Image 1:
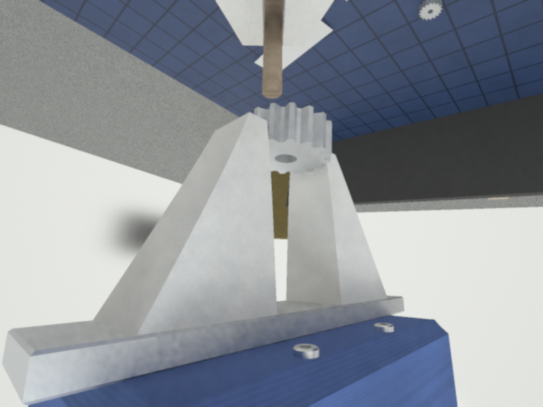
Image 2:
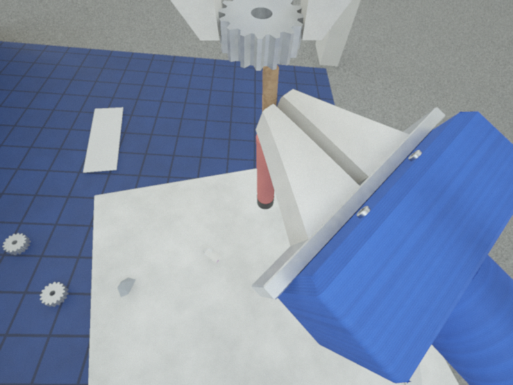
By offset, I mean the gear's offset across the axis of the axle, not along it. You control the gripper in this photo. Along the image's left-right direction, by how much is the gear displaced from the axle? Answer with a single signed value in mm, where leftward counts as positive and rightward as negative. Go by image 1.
-5.0 mm
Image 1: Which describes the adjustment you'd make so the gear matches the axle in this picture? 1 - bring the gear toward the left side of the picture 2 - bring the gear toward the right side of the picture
1
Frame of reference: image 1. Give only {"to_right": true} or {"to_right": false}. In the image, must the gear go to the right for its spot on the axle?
{"to_right": false}
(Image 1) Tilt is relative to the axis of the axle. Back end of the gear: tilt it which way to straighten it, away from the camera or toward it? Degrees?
Away from the camera, 2°
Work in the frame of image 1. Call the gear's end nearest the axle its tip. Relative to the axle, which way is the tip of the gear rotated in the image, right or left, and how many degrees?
Right, 2 degrees
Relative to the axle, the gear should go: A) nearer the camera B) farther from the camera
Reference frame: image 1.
A
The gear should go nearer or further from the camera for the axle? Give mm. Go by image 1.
Nearer, 1.2 mm.
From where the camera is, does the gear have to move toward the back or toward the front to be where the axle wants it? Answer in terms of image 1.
front
